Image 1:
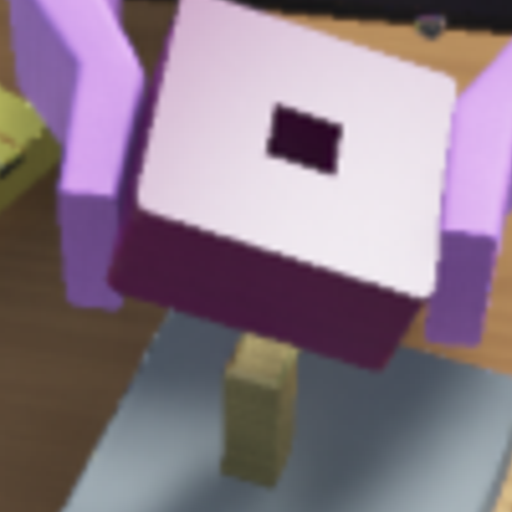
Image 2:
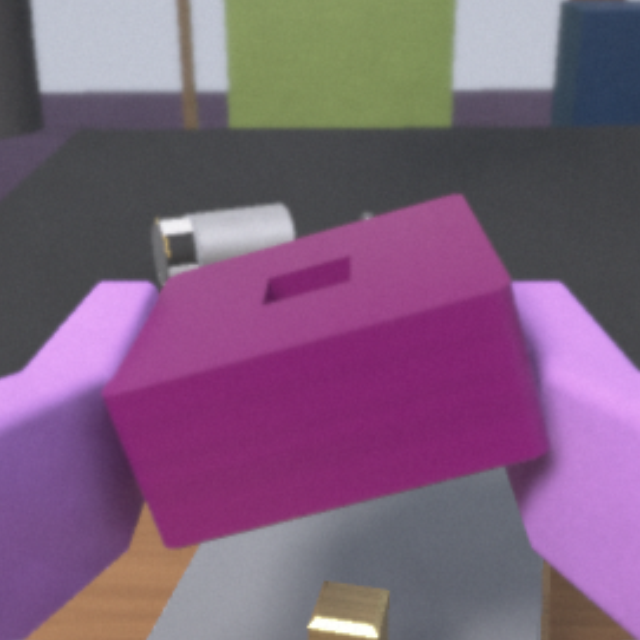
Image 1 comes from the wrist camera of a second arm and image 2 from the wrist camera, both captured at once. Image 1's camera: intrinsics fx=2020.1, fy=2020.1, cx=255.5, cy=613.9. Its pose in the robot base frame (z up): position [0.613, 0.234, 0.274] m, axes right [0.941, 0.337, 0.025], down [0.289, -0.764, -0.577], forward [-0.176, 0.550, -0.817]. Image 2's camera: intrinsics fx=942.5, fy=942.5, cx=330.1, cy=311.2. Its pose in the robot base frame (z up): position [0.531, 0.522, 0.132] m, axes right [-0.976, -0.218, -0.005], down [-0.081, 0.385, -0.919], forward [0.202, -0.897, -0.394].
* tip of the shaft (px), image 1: (261, 357)
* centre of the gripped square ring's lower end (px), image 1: (265, 223)
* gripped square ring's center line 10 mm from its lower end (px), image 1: (287, 176)
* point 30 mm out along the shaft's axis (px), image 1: (266, 207)
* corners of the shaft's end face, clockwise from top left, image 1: (246, 334), (291, 347), (275, 380), (230, 367)
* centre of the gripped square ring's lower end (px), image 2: (351, 417)
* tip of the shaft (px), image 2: (349, 602)
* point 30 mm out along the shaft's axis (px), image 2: (350, 394)
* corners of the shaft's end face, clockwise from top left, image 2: (328, 581), (381, 588), (372, 625), (316, 617)
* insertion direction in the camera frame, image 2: [0.00, 0.92, 0.39]
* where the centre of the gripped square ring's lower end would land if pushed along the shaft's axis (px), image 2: (350, 603)
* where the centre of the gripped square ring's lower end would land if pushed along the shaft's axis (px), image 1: (260, 356)
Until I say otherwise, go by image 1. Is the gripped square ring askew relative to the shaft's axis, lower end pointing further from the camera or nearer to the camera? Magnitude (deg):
6° further
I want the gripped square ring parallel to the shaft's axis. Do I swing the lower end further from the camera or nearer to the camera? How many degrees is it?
6° nearer
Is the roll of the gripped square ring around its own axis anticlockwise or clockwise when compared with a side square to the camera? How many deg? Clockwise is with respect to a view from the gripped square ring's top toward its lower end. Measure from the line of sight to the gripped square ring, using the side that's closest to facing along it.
11° anticlockwise
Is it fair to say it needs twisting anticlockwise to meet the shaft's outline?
No
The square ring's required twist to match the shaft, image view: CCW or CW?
CW
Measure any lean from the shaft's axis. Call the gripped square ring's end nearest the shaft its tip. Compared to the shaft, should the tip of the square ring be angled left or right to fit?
Right.
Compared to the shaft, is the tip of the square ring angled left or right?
Left.
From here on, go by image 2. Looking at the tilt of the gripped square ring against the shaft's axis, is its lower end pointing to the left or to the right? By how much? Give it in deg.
16° right
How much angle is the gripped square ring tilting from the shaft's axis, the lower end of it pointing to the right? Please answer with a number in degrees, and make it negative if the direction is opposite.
16
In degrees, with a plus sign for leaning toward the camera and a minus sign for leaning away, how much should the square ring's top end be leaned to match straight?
+4°
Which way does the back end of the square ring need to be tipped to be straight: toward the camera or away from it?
The back end needs to be tipped toward the camera.
